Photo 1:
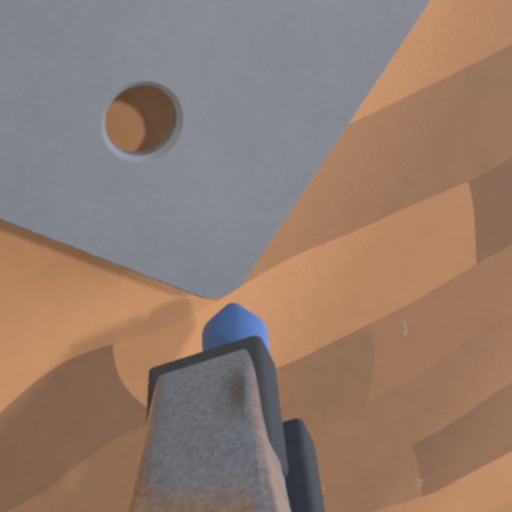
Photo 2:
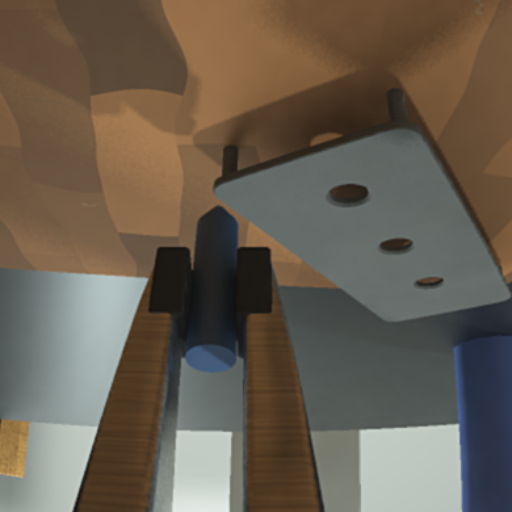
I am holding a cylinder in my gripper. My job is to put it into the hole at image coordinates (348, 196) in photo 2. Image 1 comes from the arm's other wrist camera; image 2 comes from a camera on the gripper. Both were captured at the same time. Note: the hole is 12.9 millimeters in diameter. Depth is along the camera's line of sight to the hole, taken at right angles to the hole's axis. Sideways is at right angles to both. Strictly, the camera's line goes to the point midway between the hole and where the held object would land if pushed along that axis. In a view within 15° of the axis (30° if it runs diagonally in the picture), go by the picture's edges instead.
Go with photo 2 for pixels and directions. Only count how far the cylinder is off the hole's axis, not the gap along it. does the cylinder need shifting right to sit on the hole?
yes

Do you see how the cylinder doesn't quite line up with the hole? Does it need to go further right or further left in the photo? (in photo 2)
It needs to go further right.

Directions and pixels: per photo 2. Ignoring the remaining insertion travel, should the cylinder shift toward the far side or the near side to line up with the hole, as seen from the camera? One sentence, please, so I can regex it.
It should shift toward the far side.

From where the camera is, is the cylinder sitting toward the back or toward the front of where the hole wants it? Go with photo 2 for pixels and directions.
front

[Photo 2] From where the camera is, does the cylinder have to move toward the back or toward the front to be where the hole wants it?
back

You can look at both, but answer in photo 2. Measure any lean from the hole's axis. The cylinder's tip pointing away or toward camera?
away

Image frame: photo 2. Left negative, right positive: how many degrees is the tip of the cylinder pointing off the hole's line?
-3°

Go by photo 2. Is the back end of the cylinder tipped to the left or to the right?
right
